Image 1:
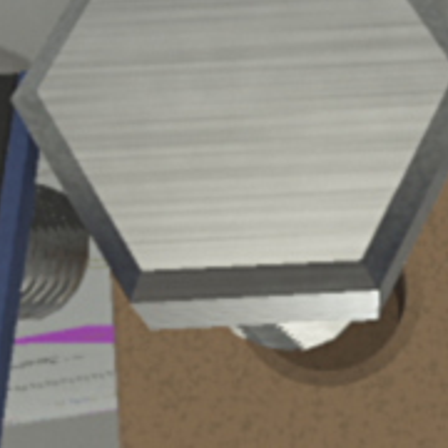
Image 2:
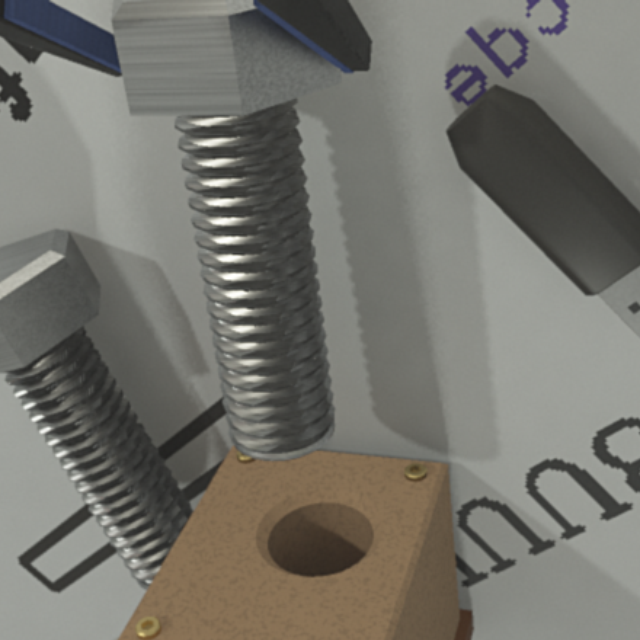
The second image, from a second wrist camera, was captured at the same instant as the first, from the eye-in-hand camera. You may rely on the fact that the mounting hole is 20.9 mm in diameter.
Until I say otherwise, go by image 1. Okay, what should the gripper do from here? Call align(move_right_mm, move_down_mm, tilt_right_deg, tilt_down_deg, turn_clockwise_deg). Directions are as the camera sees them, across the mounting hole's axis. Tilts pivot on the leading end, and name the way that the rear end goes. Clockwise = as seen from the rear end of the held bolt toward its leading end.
align(4.0, 0.1, 0, 3, 0)
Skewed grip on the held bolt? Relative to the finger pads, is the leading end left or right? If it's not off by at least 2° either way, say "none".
none
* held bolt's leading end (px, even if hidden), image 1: (288, 265)
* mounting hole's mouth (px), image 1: (326, 286)
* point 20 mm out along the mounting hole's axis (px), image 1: (323, 269)
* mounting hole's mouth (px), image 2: (319, 530)
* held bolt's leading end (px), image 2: (283, 432)
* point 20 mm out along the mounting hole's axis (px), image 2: (305, 449)
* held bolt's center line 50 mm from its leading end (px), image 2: (244, 172)
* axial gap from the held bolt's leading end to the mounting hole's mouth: 23 mm
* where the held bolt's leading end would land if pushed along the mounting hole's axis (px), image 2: (300, 526)
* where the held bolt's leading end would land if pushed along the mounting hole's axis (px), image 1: (295, 285)
